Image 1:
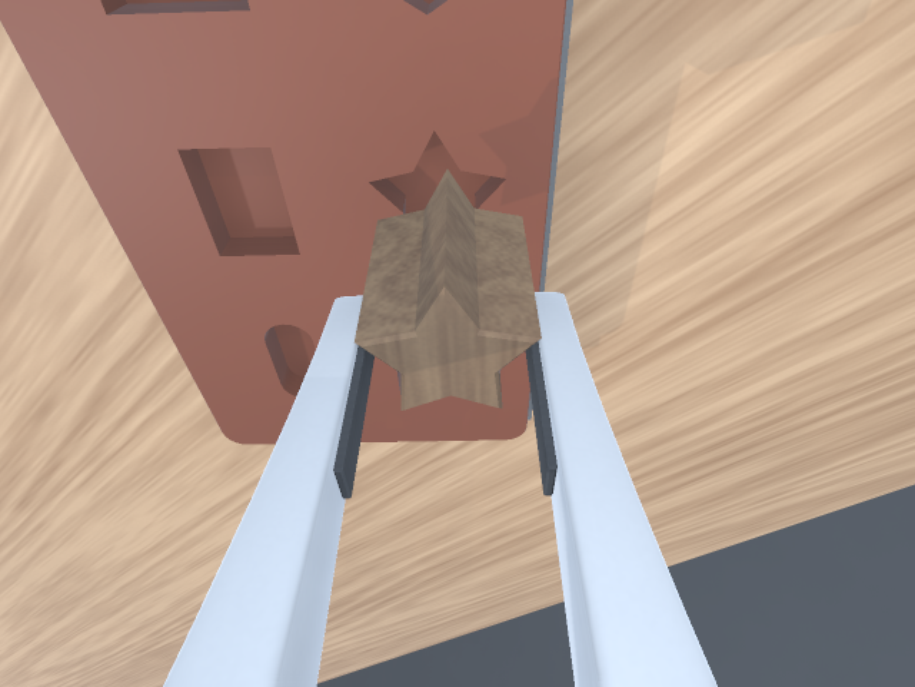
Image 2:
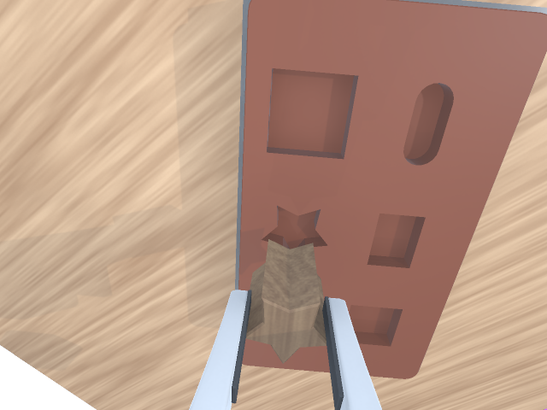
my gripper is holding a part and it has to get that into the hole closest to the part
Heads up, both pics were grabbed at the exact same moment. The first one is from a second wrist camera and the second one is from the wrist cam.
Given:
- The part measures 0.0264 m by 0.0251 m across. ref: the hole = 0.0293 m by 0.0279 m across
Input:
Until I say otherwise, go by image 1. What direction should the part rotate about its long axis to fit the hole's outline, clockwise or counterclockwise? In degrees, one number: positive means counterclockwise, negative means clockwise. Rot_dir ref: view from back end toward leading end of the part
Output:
0
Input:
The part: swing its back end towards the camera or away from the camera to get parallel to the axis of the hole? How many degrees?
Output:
towards, 1°
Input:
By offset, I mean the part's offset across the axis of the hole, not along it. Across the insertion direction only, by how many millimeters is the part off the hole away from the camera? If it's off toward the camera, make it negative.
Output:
-3 mm
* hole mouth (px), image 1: [438, 201]
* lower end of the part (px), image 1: [450, 236]
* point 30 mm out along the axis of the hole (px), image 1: [433, 284]
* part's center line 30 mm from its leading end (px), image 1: [449, 349]
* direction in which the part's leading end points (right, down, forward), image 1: [-0.01, -0.71, 0.71]
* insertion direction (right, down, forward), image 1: [0.00, -0.69, 0.72]
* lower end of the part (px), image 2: [287, 265]
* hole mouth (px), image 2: [295, 233]
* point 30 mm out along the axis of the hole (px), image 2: [297, 276]
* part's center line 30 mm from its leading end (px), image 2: [287, 323]
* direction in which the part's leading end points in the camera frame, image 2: [0.04, -0.42, 0.91]
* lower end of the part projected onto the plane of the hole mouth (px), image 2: [288, 239]
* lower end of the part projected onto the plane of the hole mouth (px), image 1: [451, 187]
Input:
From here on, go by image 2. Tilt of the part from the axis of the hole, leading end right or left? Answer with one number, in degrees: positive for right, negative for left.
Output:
0
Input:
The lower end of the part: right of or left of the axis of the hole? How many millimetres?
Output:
left, 3 mm
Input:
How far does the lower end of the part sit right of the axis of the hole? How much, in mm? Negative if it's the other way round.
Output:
-3
